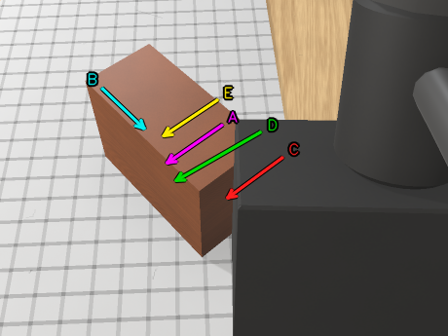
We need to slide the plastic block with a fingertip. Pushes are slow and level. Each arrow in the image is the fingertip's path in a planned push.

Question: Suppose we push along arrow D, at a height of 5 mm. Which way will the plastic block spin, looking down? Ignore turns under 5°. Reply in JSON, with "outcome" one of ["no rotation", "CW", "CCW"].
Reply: {"outcome": "no rotation"}
